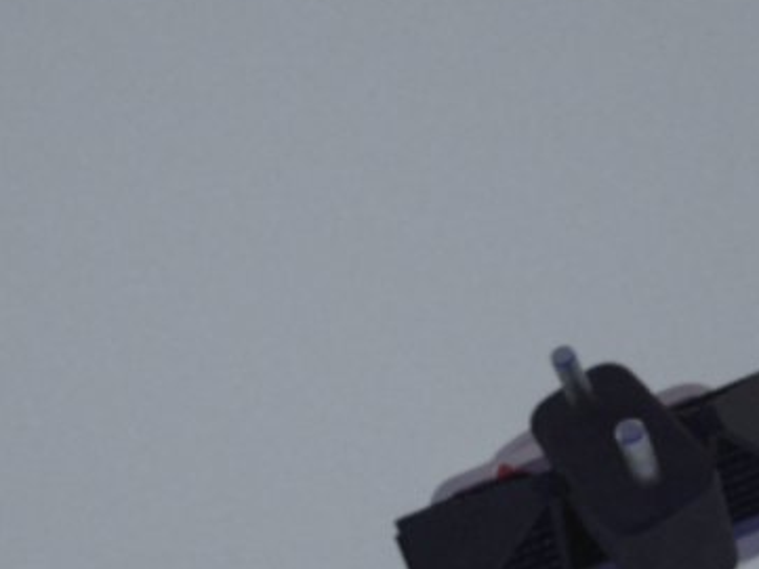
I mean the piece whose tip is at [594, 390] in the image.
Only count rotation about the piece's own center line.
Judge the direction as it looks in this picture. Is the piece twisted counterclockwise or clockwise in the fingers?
Counterclockwise
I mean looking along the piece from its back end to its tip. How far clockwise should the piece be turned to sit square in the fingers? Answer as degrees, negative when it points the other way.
-9
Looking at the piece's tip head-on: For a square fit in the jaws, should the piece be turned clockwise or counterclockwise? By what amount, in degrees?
Clockwise, 9°
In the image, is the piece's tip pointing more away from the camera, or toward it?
Toward
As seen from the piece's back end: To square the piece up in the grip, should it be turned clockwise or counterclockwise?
Counterclockwise
